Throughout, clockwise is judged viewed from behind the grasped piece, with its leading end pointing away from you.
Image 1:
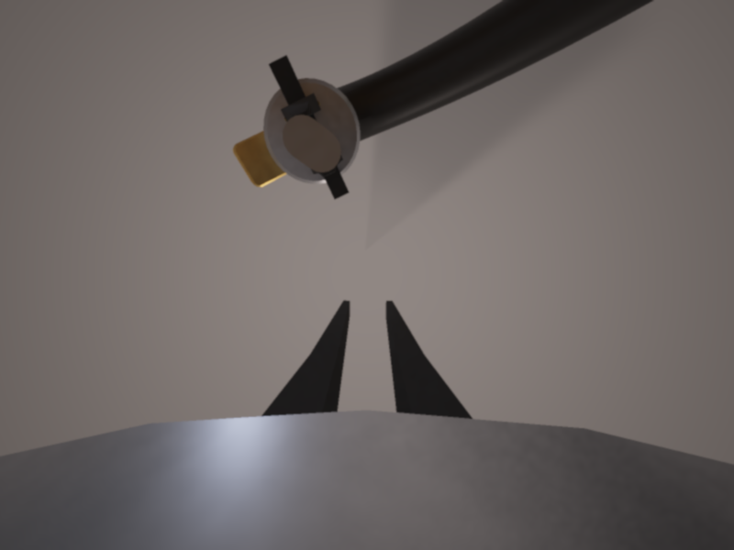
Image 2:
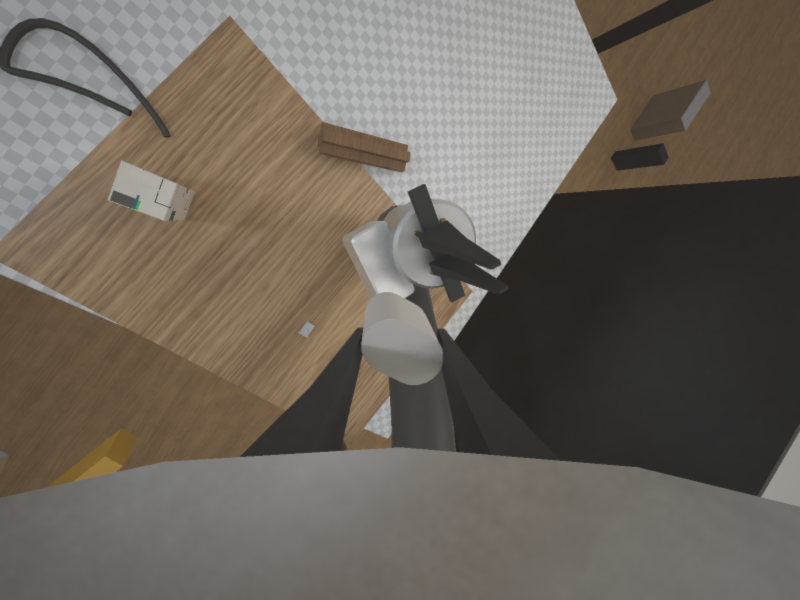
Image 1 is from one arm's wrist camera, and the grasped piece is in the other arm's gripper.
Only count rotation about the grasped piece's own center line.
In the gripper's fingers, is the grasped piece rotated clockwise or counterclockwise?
Clockwise
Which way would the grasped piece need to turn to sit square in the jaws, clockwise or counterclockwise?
Counterclockwise
